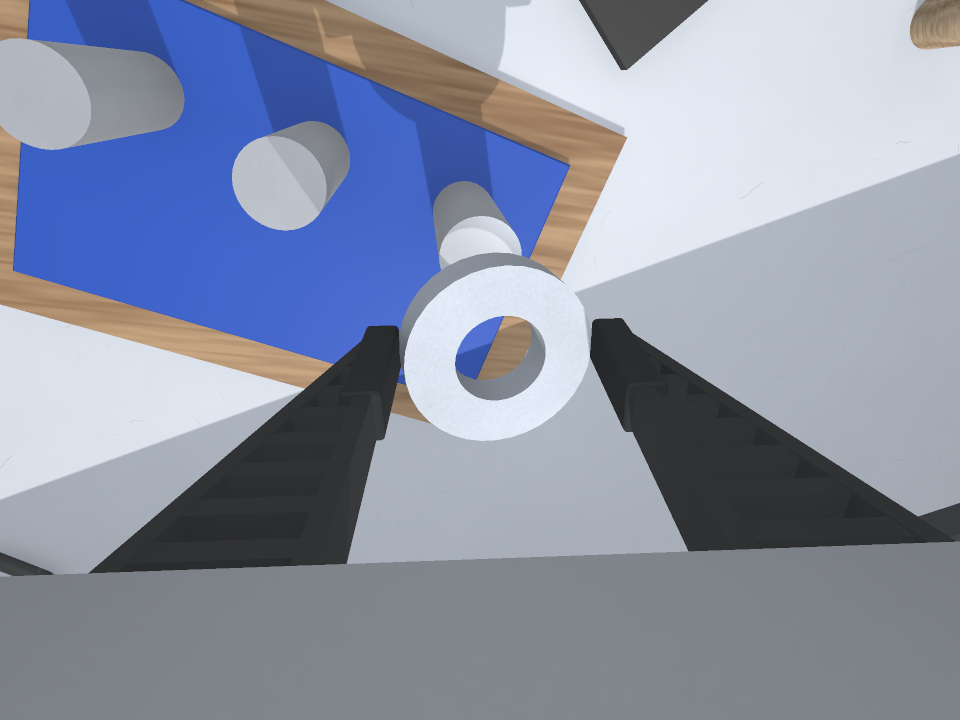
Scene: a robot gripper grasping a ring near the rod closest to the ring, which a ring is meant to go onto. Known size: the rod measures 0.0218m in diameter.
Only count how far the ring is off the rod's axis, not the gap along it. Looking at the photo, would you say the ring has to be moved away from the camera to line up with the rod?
No
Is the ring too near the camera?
No
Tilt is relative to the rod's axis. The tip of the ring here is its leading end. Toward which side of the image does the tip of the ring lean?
Left
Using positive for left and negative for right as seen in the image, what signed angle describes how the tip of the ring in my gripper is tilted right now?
8°
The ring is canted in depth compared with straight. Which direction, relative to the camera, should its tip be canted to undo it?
Away from the camera
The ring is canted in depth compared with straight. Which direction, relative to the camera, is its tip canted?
Toward the camera
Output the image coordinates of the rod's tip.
(480, 257)
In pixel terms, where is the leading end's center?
(489, 341)
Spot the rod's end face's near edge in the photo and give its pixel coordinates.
(468, 218)
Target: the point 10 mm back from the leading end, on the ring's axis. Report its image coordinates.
(500, 358)
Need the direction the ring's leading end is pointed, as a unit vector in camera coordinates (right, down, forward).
[-0.25, -0.44, 0.86]
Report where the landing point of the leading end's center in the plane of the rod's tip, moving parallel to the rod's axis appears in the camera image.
(483, 320)
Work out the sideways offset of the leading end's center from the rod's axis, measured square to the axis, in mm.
18
